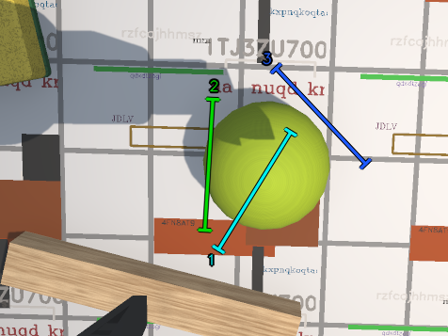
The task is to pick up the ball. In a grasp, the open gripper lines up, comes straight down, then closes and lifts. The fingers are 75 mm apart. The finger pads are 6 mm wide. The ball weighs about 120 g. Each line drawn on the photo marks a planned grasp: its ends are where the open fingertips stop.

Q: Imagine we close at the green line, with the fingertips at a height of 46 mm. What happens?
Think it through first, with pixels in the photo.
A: Open fingertips: (204, 230) and (212, 99)
Way in: clear.
The fingers overlap it by 12 mm from their tips.
They meet a corner or a slope.
That's too steep for friction to hold.
Answer: It slips out as the fingers close.
